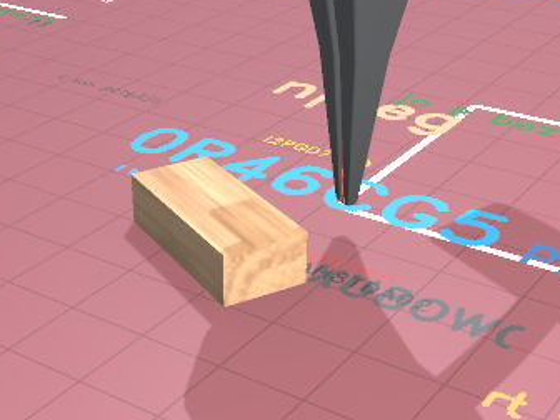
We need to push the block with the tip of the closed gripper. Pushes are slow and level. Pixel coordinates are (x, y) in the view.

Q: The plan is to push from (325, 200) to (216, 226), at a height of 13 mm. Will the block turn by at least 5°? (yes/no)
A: yes
